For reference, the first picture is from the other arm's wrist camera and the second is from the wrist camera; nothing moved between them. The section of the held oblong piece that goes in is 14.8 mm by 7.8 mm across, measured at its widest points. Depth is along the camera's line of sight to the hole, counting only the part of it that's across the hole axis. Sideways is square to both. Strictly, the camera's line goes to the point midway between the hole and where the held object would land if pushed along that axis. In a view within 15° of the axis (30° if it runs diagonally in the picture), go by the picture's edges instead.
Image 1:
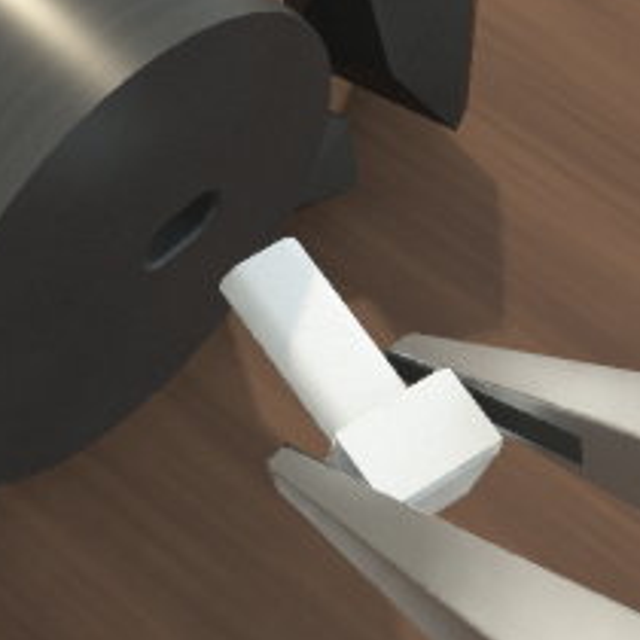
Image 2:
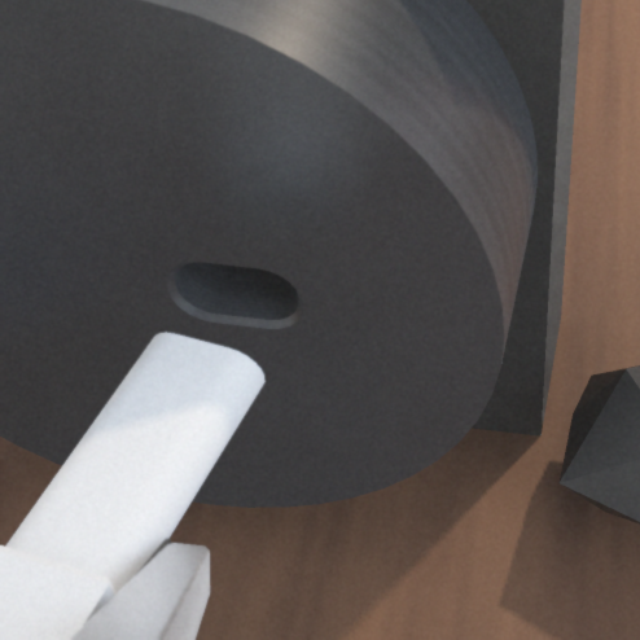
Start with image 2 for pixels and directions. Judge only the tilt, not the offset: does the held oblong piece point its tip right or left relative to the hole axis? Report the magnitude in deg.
Right, 8 degrees

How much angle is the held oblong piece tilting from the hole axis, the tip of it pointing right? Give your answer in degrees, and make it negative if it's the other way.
8

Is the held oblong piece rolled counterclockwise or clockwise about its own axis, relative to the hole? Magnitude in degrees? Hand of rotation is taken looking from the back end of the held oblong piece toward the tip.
Counterclockwise, 2 degrees

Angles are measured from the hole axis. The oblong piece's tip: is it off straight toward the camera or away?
Toward, by 9°.

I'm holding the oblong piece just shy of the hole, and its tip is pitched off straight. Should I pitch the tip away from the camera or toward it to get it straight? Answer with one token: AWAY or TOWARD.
AWAY

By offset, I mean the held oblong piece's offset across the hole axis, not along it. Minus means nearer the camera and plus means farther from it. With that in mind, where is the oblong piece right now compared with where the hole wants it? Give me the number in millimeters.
-4.6 mm

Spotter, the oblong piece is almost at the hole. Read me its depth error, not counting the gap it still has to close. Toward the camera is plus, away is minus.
+4.6 mm
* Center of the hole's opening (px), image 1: (182, 230)
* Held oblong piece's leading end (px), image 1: (257, 264)
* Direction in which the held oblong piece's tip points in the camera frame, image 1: [-0.54, -0.81, 0.22]
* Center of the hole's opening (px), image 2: (235, 296)
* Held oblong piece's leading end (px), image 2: (208, 361)
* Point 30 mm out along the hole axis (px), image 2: (155, 476)
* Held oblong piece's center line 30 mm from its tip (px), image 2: (69, 572)
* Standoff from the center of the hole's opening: 15.3 mm
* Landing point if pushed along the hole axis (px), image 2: (246, 275)
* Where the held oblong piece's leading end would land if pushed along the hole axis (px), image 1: (191, 208)
